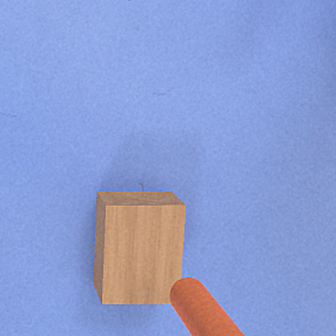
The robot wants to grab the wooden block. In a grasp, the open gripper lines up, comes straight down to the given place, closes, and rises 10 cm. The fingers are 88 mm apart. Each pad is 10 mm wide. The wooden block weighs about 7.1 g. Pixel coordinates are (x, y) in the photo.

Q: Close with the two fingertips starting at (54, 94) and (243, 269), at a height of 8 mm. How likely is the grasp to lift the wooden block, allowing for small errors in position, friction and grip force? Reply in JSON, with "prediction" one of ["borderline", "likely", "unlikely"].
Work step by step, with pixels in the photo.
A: Way in: clear.
The fingers overlap it by 6 mm from their tips.
They meet a corner or a slope.
That's too steep for friction to hold.
Answer: {"prediction": "unlikely"}
